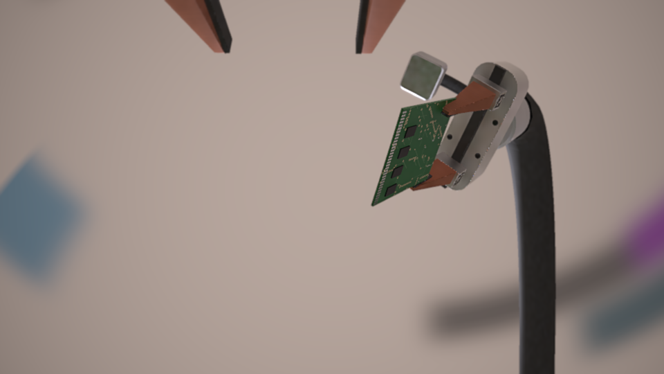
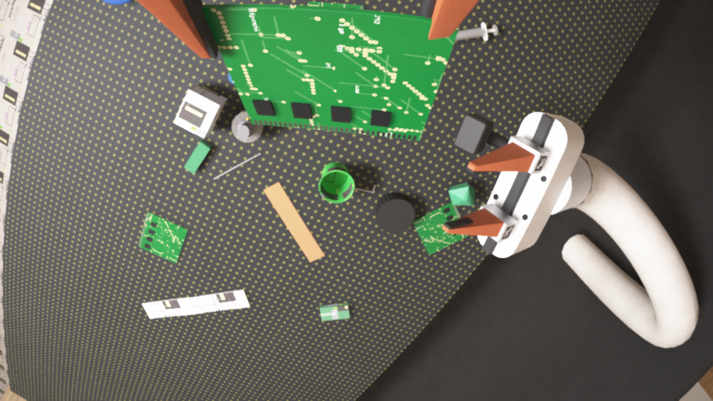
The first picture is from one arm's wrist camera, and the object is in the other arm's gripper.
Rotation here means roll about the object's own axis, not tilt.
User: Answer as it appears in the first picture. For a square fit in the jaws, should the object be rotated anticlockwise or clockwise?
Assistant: clockwise

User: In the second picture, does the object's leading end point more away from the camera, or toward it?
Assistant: away

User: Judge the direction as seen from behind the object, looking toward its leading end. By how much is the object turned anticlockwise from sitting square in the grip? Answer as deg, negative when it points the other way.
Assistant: -5.0
